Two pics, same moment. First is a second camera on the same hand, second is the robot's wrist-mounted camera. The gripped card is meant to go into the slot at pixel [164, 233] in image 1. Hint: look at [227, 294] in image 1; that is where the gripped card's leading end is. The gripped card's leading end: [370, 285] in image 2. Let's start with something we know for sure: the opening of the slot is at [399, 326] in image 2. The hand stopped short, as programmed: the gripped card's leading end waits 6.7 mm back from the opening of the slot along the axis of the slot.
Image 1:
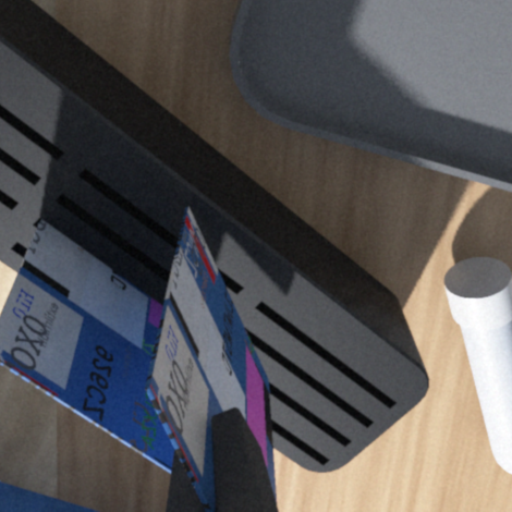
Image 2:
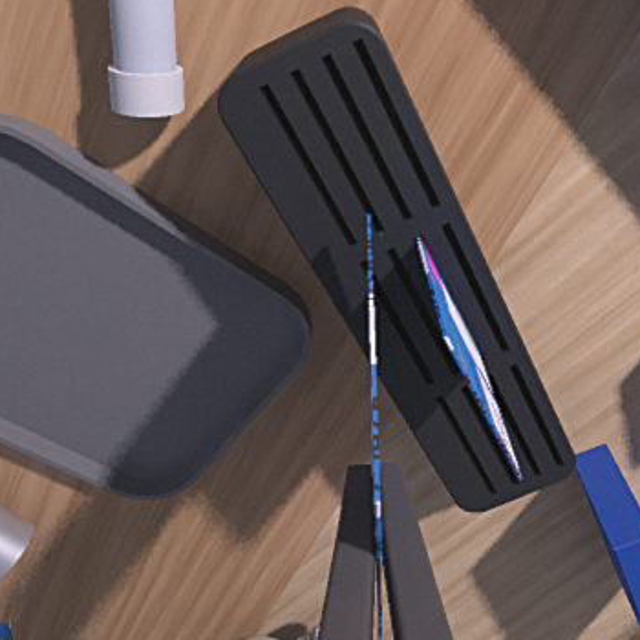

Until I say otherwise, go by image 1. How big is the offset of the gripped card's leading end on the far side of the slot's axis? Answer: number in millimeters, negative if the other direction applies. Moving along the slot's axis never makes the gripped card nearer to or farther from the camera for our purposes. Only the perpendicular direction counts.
14.5

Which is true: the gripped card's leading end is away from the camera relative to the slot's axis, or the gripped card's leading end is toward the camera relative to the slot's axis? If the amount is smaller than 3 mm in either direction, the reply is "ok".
away
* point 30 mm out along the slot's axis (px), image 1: [156, 300]
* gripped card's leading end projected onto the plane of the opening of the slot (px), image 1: [227, 280]

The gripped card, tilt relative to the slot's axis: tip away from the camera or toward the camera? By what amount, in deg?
away, 10°
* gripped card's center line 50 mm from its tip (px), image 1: [224, 401]
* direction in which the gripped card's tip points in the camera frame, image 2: [-0.06, -0.56, 0.83]

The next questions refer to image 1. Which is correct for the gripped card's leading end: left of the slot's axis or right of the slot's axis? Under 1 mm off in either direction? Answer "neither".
right

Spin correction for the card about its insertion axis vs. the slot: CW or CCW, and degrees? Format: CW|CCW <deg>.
CCW 24

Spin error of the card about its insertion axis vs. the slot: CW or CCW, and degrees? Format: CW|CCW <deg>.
CW 24
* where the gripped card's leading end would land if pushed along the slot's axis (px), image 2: [368, 274]
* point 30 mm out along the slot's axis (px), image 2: [408, 386]
